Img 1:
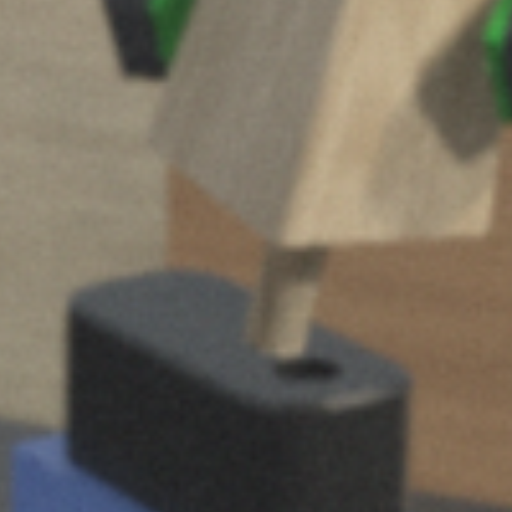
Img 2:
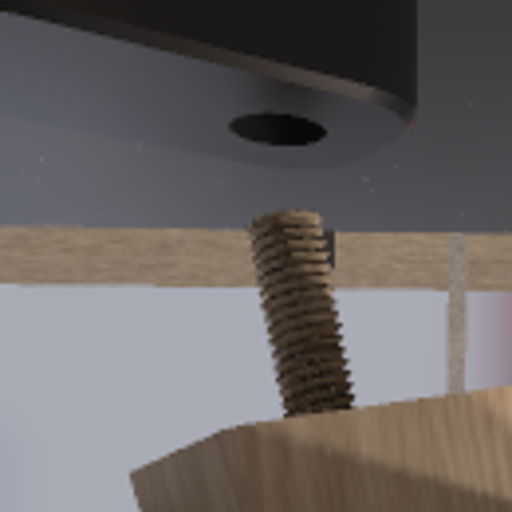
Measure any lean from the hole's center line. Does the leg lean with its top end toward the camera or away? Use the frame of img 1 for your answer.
toward

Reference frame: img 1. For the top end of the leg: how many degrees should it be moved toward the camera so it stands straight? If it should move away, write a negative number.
-4°

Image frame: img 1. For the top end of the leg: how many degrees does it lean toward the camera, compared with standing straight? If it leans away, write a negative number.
+4°

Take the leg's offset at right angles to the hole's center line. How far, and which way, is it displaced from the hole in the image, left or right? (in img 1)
4.4 mm left

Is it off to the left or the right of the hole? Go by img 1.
left

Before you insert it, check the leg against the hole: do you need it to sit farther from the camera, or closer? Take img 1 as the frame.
Farther

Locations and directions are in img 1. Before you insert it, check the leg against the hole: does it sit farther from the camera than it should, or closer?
Closer

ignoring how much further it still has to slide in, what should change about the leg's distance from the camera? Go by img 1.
make it farther

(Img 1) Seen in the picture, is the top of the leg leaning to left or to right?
right

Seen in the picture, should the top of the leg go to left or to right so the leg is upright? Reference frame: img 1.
left
